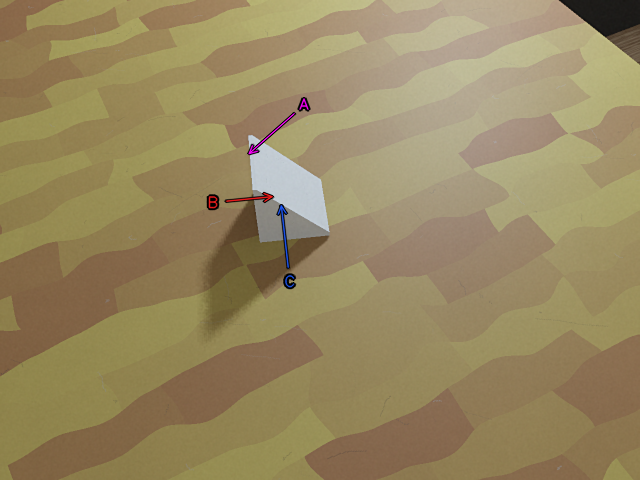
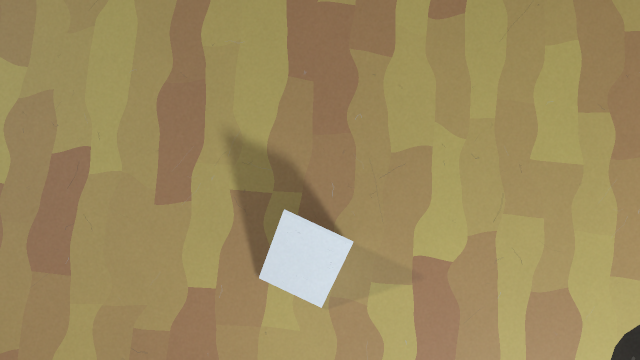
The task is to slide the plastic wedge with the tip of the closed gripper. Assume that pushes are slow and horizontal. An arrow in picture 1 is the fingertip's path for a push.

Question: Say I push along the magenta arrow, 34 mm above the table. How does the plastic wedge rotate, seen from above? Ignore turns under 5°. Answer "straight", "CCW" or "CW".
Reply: CCW

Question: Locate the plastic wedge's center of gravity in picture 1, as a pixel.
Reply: (280, 195)
